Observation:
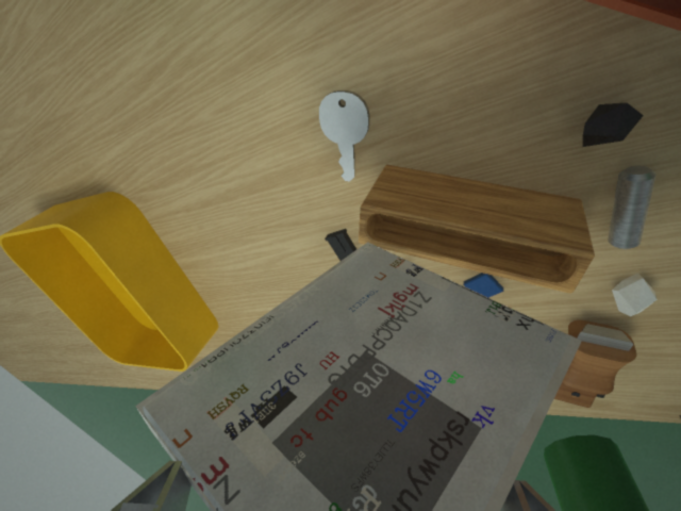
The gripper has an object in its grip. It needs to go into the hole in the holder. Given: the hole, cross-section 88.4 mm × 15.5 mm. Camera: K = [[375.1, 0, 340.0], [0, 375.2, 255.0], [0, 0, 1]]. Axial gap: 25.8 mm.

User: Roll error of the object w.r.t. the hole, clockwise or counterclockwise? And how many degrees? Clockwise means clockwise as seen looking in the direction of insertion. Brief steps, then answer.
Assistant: Across its leading end, its midline runs from [366, 253] to [572, 352]
Matched to the hole, that would run from [367, 248] to [569, 358]
So it's rolled about 4° counterclockwise
Final answer: Counterclockwise, 4°
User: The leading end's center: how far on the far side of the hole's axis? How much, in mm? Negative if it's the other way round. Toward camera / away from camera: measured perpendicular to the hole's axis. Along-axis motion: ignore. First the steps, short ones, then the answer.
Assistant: Leading end at [453, 295], hole at [463, 248]
Gap along the axis ≈ 25.8 mm
Pushed straight in, it lands at [460, 255]
Its miss has a component of 7.9 px farther from the camera
Scale that way ≈ 1.83 px/mm
Offset = 7.9 / 1.83 = 4.3 mm
Final answer: 4.3
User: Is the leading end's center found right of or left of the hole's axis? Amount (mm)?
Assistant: Left, 0.3 mm
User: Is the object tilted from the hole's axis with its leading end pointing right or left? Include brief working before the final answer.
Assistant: Leading end at [453, 295]
50 mm back along its center line: [375, 378]
If it were straight, that would be at [431, 409]
The difference has a component of 61.0 px left
At about 3.37 px/mm, that's 61.0 / 3.37 = 18.1 mm
Its tail end leans asin(18.1 / 50) = 21° that way, so its leading end points right
Final answer: Right
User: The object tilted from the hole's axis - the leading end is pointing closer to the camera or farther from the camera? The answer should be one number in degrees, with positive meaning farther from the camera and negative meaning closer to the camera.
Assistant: 3
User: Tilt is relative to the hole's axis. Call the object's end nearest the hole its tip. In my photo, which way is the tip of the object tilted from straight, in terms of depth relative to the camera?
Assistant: Away from the camera
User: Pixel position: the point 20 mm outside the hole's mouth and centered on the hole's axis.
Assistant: [457, 277]
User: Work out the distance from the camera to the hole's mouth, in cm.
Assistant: 17.2 cm
